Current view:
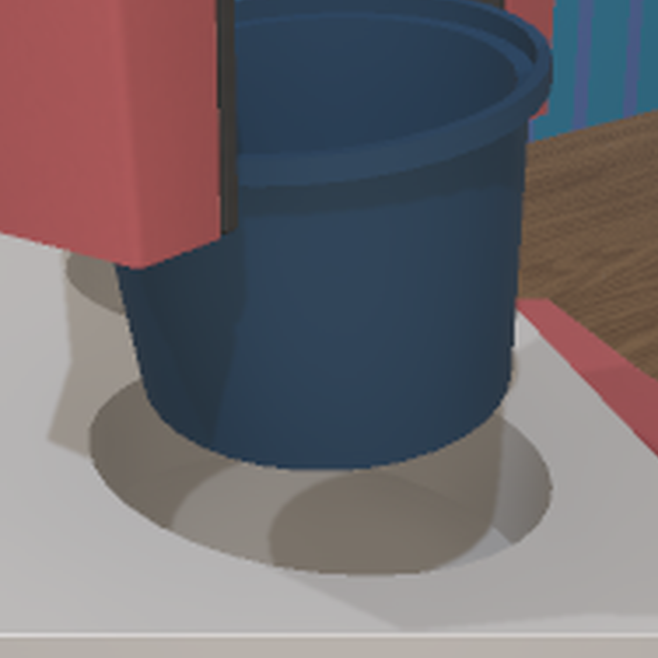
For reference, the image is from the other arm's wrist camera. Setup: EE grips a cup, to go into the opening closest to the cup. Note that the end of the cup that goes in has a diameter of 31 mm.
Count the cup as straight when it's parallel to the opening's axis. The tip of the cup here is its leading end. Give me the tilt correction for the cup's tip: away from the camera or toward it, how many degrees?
Toward the camera, 8°
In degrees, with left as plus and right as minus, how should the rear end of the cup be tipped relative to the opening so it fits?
-7°
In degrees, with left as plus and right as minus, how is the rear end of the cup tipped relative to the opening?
+7°
